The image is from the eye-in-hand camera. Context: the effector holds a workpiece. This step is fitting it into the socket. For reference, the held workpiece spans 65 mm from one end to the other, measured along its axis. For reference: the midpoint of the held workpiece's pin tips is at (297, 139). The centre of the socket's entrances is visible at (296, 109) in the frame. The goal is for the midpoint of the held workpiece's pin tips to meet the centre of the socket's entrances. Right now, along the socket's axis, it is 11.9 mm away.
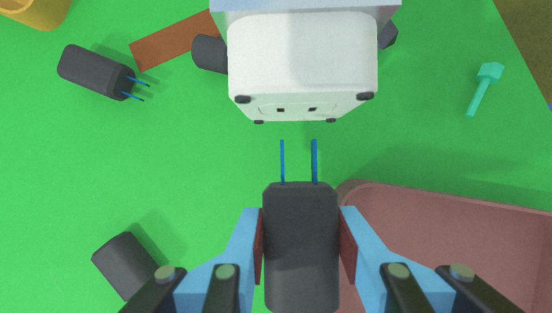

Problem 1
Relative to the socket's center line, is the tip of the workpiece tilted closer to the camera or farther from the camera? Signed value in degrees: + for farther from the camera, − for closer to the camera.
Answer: 0.0
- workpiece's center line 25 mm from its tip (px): (298, 202)
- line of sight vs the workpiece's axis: 86.3°
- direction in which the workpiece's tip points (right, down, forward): [-0.02, -1.00, -0.01]
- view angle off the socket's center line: 78.9°
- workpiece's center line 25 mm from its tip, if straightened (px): (298, 202)
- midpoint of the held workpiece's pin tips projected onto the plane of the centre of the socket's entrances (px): (297, 109)
